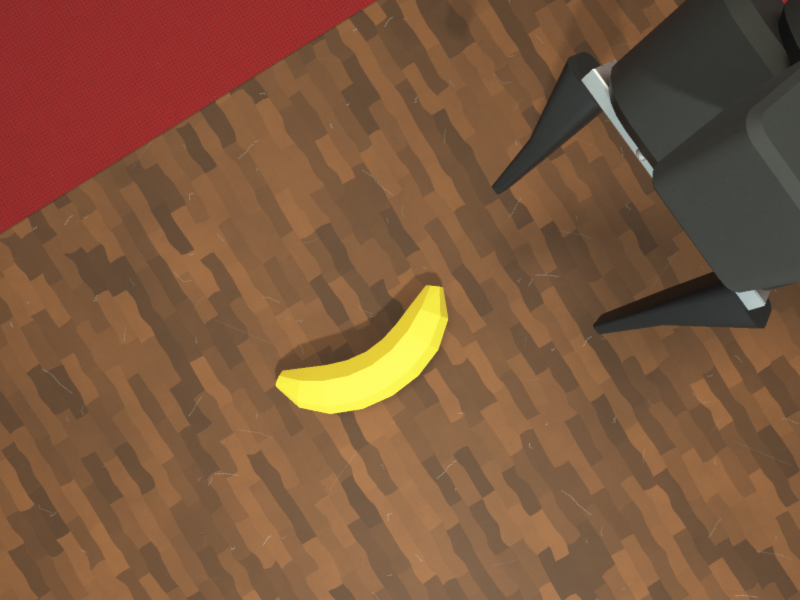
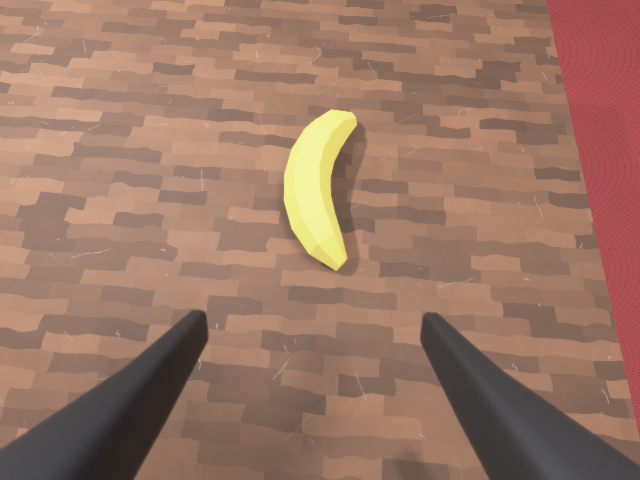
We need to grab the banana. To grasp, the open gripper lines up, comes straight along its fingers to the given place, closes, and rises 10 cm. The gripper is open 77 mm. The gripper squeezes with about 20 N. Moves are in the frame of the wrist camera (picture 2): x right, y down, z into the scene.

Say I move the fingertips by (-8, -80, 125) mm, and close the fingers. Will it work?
Yes

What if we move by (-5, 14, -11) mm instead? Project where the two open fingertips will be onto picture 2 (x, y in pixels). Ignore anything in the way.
(177, 379) and (416, 380)

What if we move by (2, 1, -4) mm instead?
(208, 330) and (430, 332)
